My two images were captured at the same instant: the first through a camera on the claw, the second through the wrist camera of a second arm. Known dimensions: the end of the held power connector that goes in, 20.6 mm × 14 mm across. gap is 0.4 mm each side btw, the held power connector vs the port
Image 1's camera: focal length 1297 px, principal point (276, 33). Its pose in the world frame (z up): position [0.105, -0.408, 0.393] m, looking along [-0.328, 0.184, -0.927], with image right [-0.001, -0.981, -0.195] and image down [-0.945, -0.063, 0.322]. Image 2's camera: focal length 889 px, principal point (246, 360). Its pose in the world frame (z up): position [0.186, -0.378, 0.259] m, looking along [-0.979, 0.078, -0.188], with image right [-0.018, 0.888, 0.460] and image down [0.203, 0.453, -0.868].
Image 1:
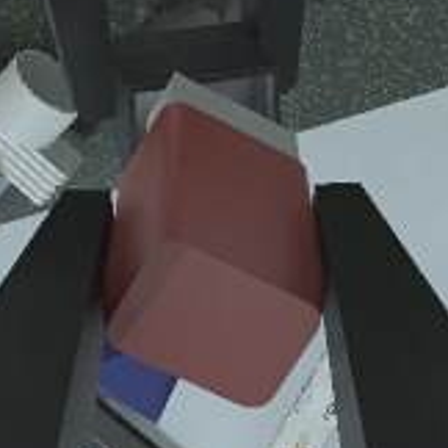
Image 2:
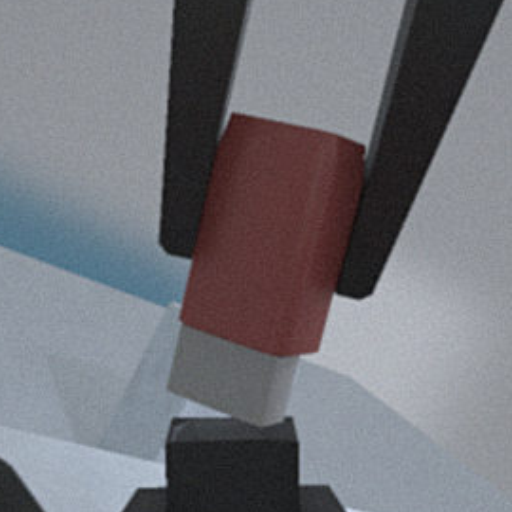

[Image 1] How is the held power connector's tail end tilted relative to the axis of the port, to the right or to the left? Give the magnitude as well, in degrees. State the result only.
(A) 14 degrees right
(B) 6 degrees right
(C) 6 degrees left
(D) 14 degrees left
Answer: D
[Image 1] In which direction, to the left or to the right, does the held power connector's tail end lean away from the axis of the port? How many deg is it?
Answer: 14 degrees left
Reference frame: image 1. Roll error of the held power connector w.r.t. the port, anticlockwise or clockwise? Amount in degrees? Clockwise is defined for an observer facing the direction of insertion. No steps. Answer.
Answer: 31 degrees clockwise
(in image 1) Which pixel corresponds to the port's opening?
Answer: (206, 128)
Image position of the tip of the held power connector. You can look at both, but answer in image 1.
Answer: (213, 140)
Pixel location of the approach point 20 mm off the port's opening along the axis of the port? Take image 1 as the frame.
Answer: (240, 183)
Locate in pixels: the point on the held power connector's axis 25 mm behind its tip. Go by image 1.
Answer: (213, 218)
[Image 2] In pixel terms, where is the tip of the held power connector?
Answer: (231, 405)
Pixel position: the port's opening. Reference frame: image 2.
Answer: (232, 428)
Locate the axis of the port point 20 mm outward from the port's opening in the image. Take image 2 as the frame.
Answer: (230, 322)
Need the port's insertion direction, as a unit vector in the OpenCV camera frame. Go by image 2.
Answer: [0.01, 0.98, 0.20]
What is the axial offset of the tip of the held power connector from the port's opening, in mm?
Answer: 4.4
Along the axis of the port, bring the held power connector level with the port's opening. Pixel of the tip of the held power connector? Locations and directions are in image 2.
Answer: (232, 428)
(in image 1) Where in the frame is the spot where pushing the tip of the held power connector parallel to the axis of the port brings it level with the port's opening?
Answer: (206, 129)
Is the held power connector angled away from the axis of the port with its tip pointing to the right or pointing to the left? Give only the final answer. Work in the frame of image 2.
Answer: Left
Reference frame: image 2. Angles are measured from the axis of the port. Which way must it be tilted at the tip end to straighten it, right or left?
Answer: right
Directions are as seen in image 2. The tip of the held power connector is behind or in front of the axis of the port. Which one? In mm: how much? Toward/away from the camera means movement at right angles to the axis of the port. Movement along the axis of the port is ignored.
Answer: 0.0 mm
